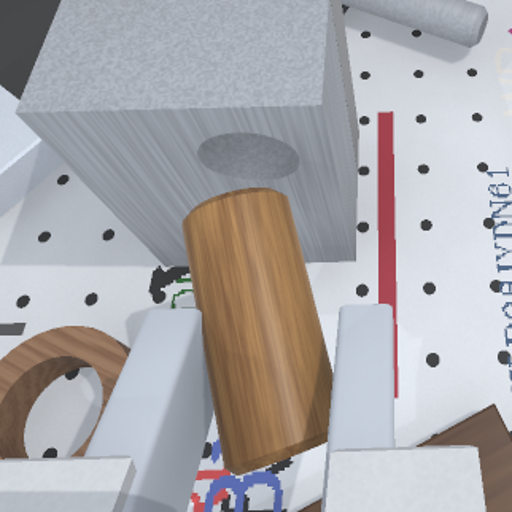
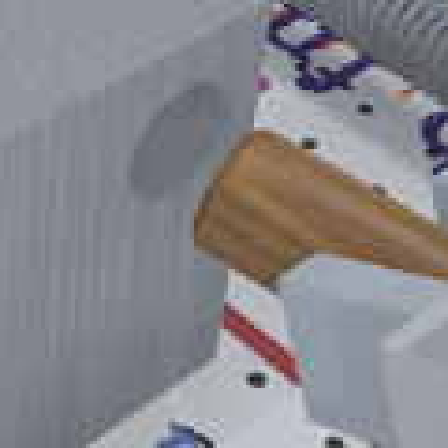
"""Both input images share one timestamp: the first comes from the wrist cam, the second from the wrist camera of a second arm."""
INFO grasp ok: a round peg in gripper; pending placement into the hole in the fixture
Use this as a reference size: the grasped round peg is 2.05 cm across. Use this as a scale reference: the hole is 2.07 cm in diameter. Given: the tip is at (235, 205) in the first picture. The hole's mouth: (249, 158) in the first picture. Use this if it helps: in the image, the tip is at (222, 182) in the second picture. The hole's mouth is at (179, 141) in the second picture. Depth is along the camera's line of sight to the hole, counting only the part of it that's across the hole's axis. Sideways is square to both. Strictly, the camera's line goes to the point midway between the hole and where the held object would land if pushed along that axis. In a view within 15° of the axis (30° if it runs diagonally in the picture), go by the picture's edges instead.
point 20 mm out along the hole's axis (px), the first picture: (236, 252)
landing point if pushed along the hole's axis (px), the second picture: (172, 145)
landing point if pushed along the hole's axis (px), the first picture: (242, 158)
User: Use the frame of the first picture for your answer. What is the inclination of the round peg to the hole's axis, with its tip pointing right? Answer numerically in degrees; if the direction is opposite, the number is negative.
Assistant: -19
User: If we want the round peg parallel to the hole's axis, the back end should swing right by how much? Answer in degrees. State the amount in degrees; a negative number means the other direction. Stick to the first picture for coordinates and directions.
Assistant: -19
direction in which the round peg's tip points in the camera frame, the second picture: [-0.83, -0.49, 0.26]
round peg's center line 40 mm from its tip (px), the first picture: (282, 425)
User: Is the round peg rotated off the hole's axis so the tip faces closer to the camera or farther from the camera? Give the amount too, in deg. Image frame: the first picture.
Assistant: closer, 5 degrees
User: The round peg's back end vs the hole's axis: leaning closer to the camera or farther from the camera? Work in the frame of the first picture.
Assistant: farther
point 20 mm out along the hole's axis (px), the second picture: (276, 213)
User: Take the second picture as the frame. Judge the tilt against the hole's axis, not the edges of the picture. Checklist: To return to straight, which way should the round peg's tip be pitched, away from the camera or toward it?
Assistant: The tip should be pitched 18° away from the camera.
